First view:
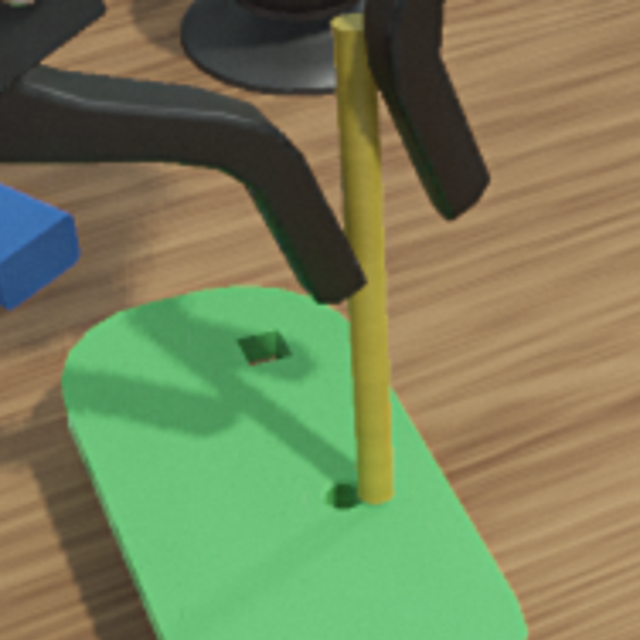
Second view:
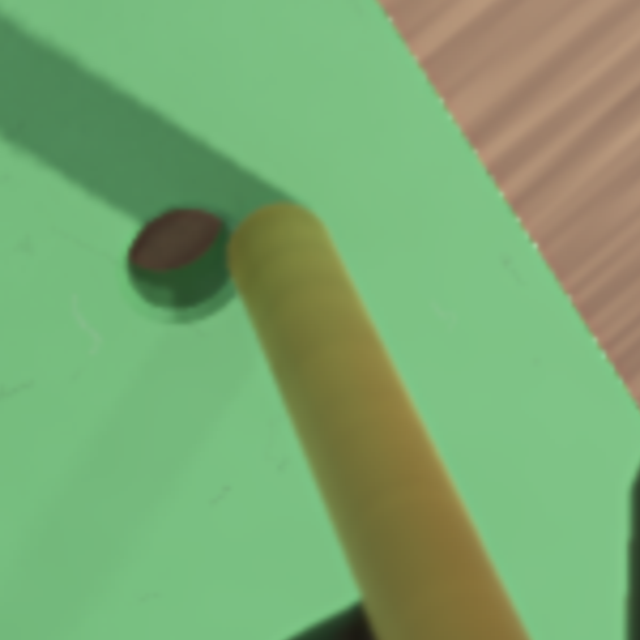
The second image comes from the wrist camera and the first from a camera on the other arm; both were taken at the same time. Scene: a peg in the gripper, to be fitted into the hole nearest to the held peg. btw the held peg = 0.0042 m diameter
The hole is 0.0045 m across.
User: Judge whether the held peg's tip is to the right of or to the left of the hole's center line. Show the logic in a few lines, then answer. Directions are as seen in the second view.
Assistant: Leading end at (279, 252), hole at (183, 264)
Gap along the axis ≈ 0.4 mm
Pushed straight in, it lands at (277, 247)
Its miss has a component of 93.0 px to the right
Scale that way ≈ 25.77 px/mm
Offset = 93.0 / 25.77 = 3.6 mm
So: Right

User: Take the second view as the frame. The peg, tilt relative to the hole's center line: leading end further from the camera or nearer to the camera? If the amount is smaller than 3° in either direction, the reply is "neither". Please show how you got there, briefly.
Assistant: If it were straight, the peg would be seen about 29° from end-on
It's seen about 21° from end-on
Its rear end leans 29 - 21 = 8° nearer to the camera, so its leading end points further from the camera
So: Further

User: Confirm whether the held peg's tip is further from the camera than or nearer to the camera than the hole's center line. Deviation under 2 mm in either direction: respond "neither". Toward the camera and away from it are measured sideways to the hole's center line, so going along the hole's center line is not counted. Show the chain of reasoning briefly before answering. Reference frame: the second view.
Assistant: The second view: leading end at (279, 252), hole at (183, 264)
The first view: leading end at (376, 493), hole at (343, 494)
Let g be the gap along the axis, d the offset away from the second view's camera, and s the offset to the right in the second view
s ≈ 3.6 mm
In the second view it looks 1.0 mm out along the axis: 0.48 g + 0.88 d - 0.02 s = 1.0
In the first view it looks 0.0 mm out along the axis: 0.75 g - 0.65 d + 0.09 s = 0.0
Solving: g = 0.4 mm, d = 1.0 mm
So: neither
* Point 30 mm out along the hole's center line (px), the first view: (334, 270)
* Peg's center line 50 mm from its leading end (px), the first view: (355, 55)
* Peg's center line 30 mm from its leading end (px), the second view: (420, 566)
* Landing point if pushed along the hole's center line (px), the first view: (376, 496)

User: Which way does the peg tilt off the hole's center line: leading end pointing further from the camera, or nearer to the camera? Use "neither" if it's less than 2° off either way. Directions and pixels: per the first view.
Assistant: Nearer

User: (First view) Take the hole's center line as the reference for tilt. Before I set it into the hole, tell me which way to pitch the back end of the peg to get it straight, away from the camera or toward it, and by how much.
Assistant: Toward the camera by 7°
